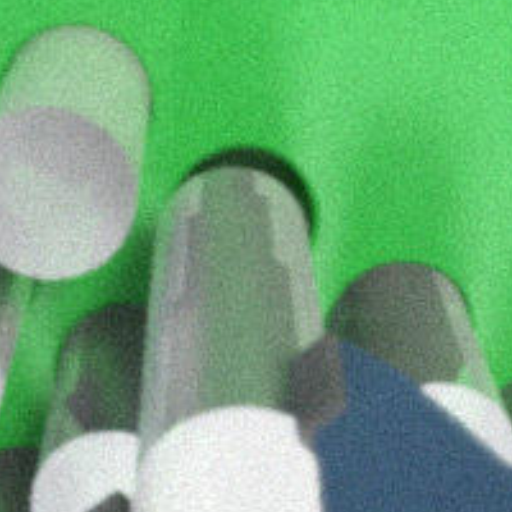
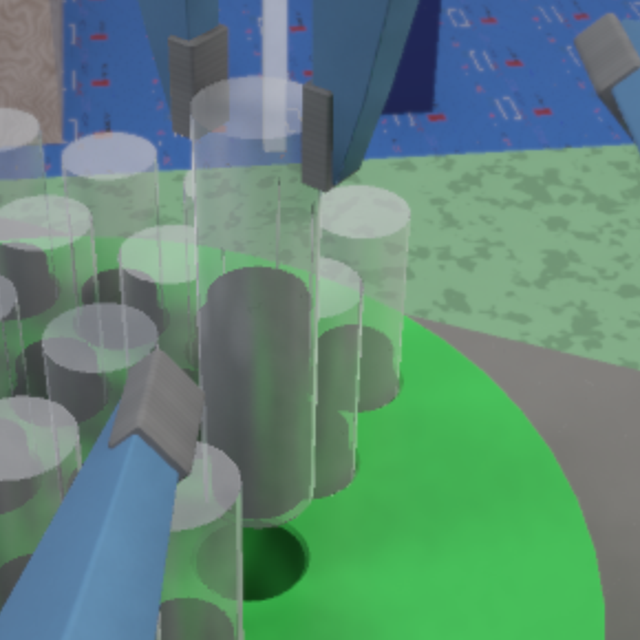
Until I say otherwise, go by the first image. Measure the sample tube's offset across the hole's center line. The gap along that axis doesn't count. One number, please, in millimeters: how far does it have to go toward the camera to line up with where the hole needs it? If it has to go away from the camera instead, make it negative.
-2.5 mm
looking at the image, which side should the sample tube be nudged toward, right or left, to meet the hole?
right
